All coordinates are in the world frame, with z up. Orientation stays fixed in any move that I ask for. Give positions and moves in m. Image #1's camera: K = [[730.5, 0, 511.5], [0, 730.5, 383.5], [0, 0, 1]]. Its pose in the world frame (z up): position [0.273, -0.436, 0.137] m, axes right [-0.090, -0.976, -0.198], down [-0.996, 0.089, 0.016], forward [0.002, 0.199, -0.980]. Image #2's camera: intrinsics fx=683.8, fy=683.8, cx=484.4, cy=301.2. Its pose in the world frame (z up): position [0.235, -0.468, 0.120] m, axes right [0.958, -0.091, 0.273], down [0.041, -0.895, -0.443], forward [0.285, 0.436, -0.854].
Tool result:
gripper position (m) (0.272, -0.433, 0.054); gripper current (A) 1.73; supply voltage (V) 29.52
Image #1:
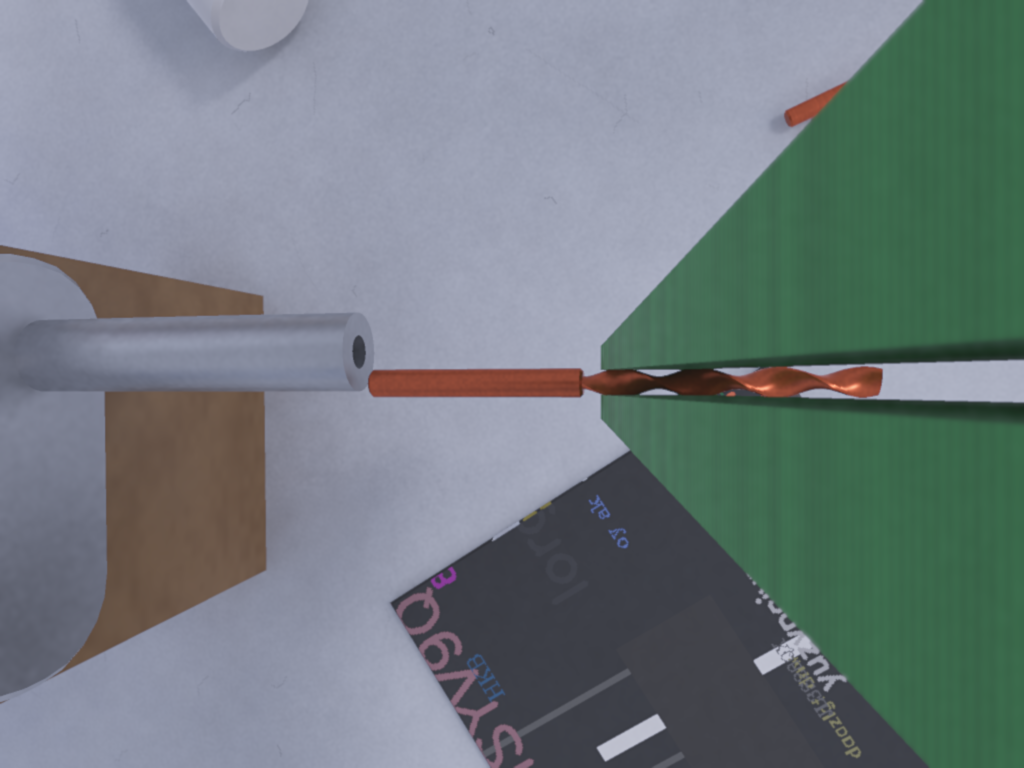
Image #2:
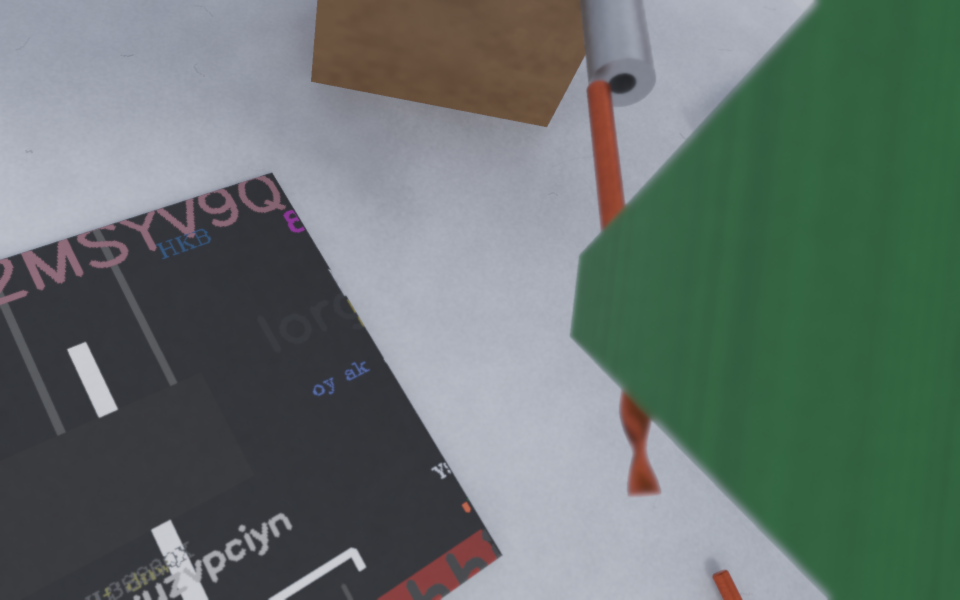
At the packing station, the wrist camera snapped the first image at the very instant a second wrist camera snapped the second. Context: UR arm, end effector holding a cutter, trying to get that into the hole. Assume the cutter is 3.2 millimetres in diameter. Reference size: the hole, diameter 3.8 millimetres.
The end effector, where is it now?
(0.272, -0.433, 0.054)
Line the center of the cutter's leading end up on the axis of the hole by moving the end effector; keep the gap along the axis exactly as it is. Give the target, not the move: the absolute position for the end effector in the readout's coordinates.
(0.276, -0.433, 0.054)
